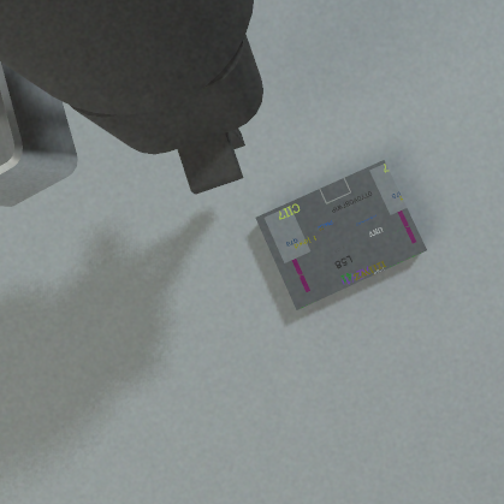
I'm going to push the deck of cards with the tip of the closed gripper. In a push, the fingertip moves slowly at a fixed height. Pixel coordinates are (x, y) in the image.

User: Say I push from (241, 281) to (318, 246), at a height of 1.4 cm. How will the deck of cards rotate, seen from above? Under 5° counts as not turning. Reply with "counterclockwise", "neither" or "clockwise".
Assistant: neither
